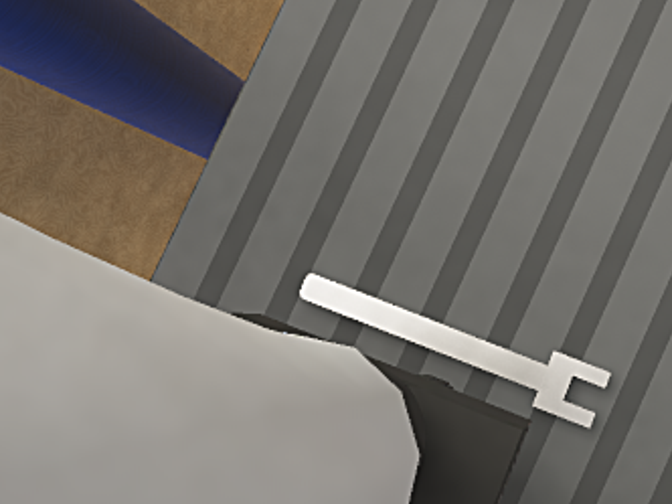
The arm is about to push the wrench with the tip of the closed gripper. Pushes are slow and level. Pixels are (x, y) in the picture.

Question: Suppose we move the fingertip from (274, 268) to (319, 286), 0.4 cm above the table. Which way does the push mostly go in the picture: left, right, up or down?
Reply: right

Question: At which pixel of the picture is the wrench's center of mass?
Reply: (466, 347)

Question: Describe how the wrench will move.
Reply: It slides along with almost no turn.
